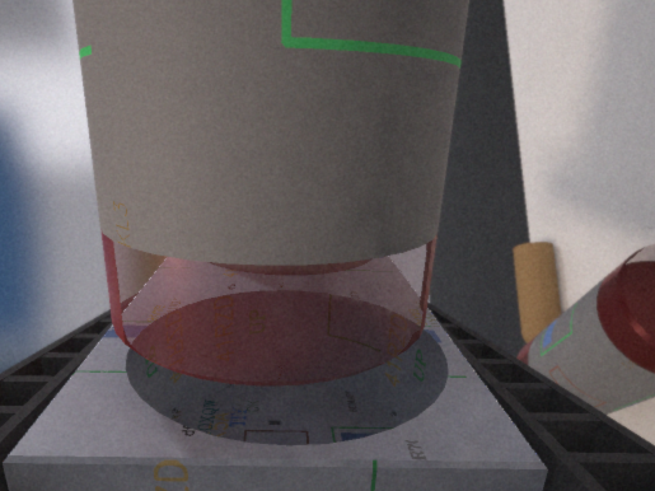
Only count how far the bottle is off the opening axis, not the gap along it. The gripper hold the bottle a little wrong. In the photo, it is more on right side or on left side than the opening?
Left side
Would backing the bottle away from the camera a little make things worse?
Yes
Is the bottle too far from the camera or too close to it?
Too far from the camera, by 3 mm.
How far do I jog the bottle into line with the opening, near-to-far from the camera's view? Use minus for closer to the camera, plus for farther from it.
-3 mm
